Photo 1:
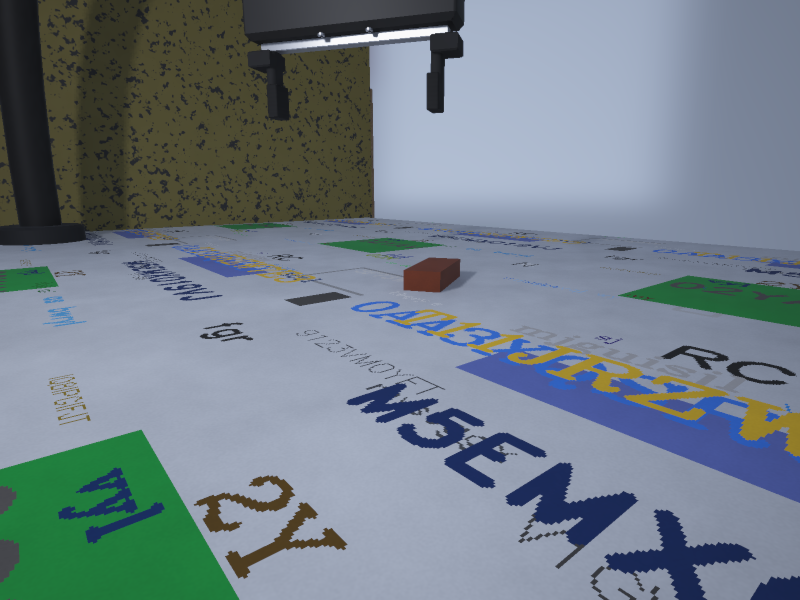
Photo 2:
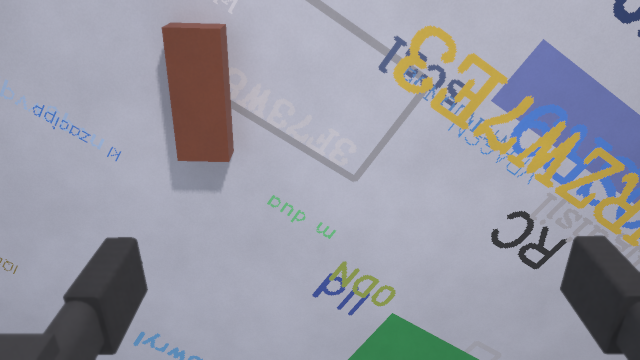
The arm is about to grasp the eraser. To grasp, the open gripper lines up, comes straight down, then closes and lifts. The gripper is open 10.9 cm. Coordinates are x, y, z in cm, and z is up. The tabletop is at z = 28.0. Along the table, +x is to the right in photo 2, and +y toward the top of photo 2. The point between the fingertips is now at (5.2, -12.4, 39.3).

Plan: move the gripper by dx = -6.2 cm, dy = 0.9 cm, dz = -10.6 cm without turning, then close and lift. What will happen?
It's held firmly, and lifts cleanly.

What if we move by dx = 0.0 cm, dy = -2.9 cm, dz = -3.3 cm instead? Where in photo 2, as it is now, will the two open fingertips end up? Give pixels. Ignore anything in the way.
(189, 275) and (502, 274)
